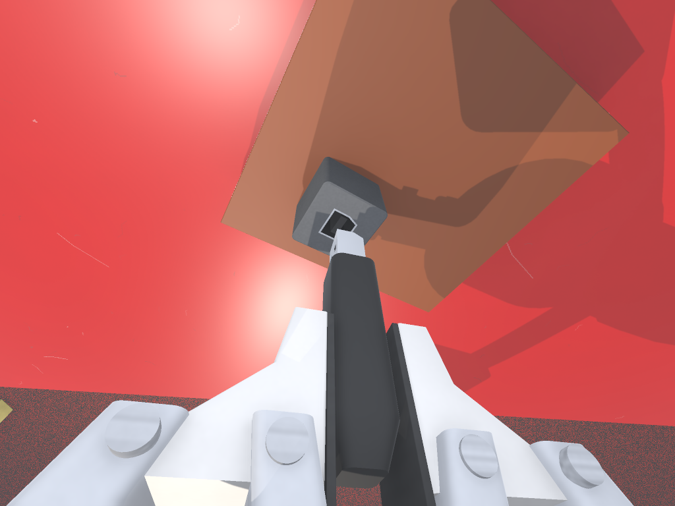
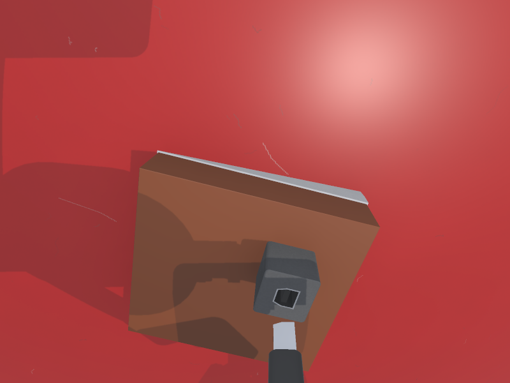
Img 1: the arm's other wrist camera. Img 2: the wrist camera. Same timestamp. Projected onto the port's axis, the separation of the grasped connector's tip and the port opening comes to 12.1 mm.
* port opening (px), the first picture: x=338, y=227
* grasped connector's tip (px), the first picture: x=346, y=243
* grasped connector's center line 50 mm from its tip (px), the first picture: x=358, y=454
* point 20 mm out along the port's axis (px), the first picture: x=341, y=270
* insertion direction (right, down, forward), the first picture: [-0.03, -0.61, 0.79]
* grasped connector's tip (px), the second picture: x=283, y=329
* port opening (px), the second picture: x=285, y=297
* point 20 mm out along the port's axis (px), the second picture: x=287, y=343
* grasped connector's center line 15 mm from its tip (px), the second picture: x=285, y=370
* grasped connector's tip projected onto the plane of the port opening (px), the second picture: x=283, y=303
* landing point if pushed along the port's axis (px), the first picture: x=344, y=219
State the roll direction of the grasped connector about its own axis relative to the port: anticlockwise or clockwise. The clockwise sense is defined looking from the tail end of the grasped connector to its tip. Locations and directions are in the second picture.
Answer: anticlockwise
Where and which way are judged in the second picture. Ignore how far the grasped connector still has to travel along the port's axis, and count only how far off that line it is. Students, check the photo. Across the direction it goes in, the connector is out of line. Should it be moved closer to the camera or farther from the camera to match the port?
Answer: Closer
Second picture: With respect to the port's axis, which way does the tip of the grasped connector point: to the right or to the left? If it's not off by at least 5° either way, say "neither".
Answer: neither
